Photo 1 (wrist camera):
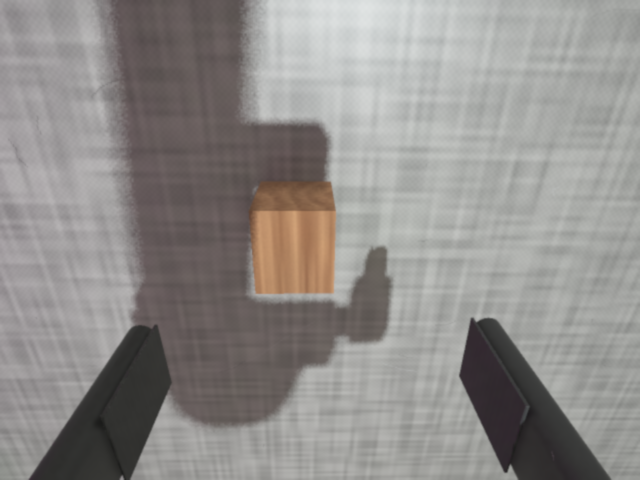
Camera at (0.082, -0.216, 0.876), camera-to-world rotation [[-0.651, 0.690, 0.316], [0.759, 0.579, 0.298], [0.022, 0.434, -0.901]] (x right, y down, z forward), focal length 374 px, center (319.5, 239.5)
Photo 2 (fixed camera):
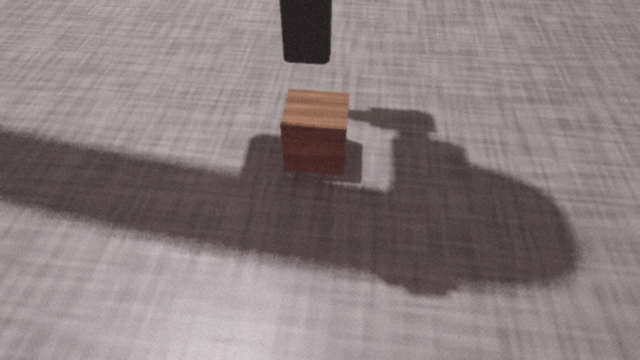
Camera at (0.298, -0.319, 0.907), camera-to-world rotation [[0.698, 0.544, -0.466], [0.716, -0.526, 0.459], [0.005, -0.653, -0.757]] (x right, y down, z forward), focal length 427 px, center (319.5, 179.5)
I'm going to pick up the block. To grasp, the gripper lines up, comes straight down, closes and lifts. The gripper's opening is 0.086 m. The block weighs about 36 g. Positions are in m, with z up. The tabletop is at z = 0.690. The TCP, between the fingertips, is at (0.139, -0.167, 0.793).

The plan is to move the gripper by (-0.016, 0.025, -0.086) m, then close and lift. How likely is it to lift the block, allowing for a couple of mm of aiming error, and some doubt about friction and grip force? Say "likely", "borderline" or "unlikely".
unlikely

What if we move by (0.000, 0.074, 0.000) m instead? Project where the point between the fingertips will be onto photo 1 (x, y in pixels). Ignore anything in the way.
(478, 455)

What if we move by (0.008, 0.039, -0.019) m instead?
(380, 380)

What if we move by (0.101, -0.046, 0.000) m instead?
(17, 463)

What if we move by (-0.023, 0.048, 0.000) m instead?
(482, 383)

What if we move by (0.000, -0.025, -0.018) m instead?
(254, 270)

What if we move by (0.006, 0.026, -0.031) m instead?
(357, 337)

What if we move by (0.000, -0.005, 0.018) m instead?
(298, 393)

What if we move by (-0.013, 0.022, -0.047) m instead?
(375, 277)
